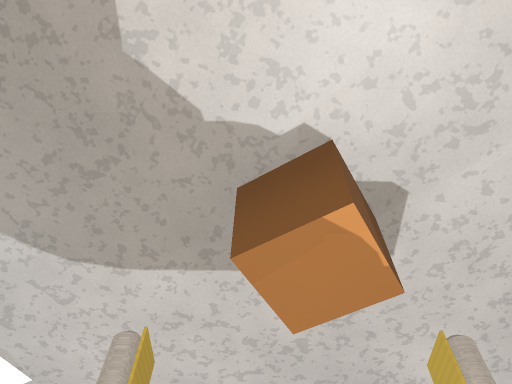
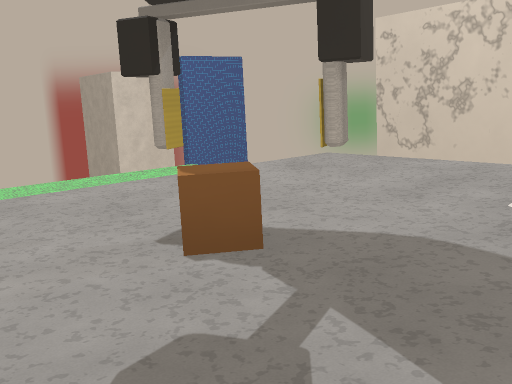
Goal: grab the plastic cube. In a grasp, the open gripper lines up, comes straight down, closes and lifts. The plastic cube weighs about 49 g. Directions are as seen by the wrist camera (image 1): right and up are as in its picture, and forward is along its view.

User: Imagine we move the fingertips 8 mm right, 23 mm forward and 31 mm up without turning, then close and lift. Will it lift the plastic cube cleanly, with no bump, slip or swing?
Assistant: Yes

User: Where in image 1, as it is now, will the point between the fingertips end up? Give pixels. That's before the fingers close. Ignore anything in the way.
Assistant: (308, 235)

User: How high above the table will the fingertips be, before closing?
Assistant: 10 mm

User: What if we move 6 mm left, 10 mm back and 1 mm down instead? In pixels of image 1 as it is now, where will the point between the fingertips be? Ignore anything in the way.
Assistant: (274, 363)

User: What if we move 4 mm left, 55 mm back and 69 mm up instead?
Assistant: (293, 57)

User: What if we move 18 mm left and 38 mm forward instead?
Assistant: (237, 309)

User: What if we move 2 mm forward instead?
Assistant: (291, 344)

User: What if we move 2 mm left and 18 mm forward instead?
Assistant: (281, 325)

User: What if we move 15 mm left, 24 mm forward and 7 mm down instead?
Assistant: (243, 341)

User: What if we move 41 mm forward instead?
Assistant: (282, 308)
